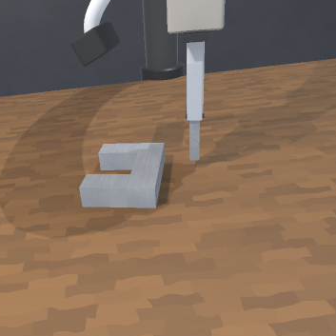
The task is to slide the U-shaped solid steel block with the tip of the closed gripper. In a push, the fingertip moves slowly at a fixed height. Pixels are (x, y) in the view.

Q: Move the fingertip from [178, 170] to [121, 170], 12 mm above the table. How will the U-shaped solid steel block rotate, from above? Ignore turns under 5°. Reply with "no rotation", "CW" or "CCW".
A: no rotation
